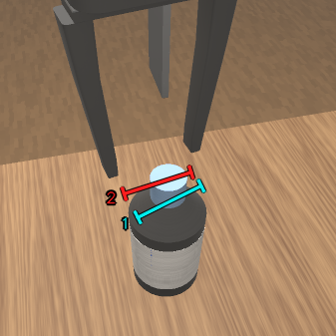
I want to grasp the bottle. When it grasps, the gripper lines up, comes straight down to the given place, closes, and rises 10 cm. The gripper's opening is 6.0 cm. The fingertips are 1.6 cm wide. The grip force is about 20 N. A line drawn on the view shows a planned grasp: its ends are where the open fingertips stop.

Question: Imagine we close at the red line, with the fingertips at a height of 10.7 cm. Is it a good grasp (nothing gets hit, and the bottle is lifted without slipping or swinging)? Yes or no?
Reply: No
